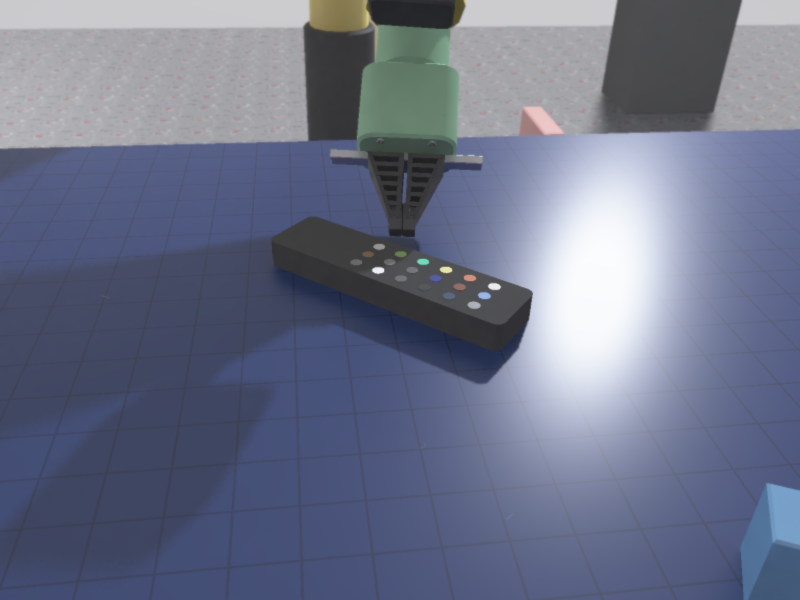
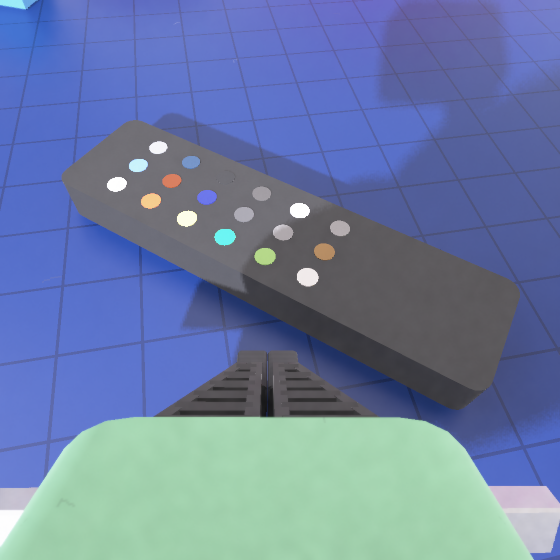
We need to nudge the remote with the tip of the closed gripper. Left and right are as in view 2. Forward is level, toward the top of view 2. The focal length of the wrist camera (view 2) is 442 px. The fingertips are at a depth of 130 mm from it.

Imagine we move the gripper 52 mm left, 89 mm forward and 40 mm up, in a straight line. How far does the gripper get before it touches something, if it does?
All the way

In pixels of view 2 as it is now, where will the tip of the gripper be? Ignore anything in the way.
[115, 64]

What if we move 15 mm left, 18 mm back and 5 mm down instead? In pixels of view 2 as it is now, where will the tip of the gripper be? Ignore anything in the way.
[212, 434]
